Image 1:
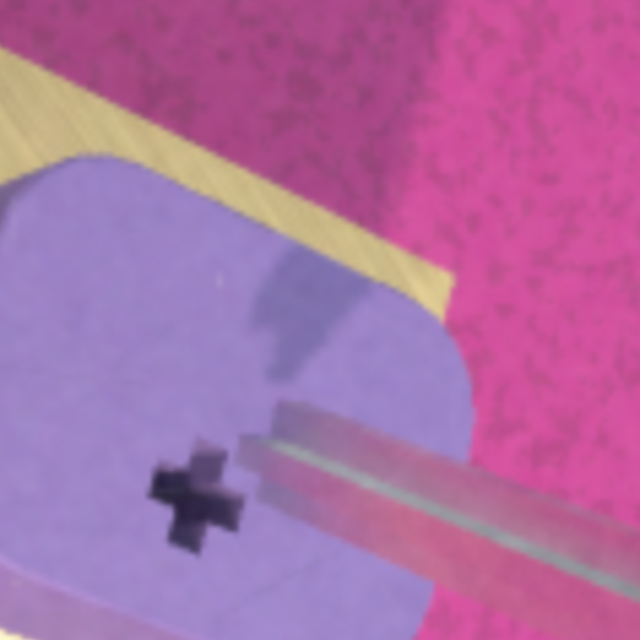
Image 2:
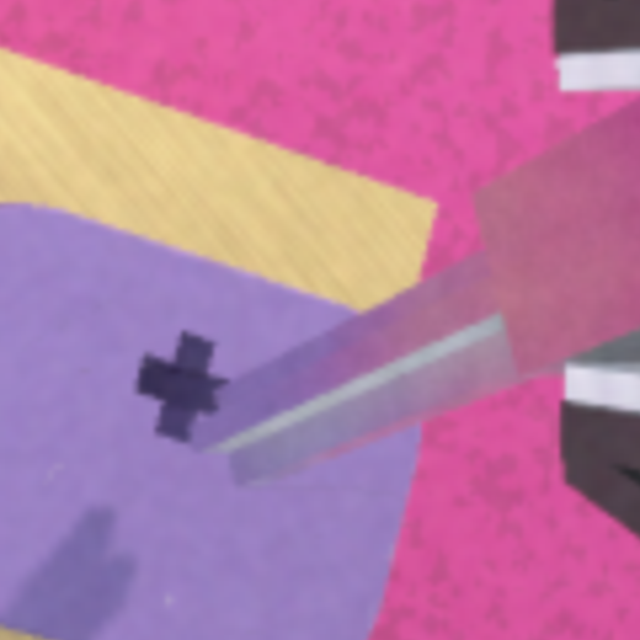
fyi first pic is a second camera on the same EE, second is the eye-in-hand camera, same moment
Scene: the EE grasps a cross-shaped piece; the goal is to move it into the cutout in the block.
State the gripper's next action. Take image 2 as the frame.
Swing the cross-shaped piece's tail end 18 deg down in the image and 8 deg away from the camera, pivoting on its tip. Turn it 18 deg clockwise, as seen from its tail end. Shift the cross-shaped piece 3 mm up in the image. Then slide it straight in.
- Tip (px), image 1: (274, 449)
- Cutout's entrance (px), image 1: (197, 496)
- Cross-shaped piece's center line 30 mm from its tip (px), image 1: (608, 589)
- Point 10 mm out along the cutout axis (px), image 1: (282, 490)
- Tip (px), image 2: (235, 438)
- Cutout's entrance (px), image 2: (185, 387)
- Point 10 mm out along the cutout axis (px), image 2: (258, 399)
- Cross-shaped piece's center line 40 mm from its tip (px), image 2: (576, 281)
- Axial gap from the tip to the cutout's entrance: 8 mm
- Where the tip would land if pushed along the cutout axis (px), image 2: (177, 426)
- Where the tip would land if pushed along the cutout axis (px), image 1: (206, 456)
